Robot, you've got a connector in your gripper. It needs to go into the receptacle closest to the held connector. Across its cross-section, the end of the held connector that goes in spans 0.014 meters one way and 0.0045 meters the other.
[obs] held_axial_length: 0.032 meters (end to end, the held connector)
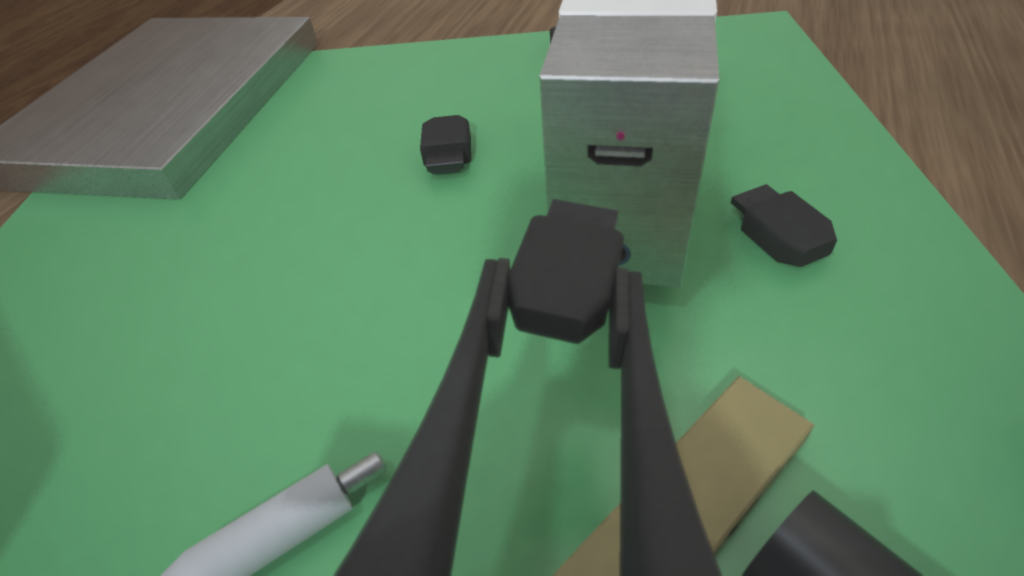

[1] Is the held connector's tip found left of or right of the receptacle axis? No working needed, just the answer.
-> Left

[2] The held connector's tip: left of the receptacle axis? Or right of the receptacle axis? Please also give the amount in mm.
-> 6 mm left

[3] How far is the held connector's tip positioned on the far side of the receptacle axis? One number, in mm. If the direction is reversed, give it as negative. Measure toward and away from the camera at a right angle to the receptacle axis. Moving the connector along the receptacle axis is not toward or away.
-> 2

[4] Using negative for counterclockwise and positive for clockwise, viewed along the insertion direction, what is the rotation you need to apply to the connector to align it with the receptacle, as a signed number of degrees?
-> -4.8°

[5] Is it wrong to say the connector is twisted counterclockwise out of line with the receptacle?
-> Yes

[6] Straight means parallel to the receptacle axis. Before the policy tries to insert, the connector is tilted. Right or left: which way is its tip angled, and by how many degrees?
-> Right, 4.8 degrees

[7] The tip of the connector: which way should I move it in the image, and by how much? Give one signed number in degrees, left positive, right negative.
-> 4.8°
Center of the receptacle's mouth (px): [619, 155]
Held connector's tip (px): [584, 212]
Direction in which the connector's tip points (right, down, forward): [0.27, -0.71, 0.65]

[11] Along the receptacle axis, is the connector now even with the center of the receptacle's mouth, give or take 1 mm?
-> No
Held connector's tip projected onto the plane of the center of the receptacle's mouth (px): [594, 160]
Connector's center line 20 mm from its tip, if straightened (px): [572, 278]
